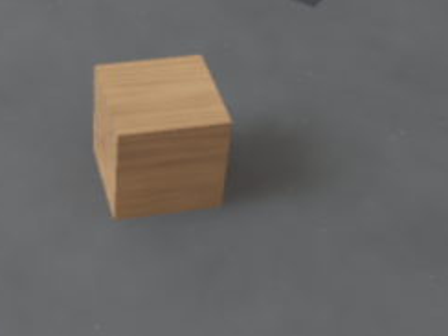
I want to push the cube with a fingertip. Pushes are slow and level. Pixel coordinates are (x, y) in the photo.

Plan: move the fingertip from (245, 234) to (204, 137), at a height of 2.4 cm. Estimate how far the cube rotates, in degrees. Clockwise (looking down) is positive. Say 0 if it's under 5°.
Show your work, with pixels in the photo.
In the photo, it goes mostly up.
The center of mass is at (158, 136).
The push's line passes right of the center of mass.
Pushing up, right of the center of mass, turns it counterclockwise.
Answer: -42
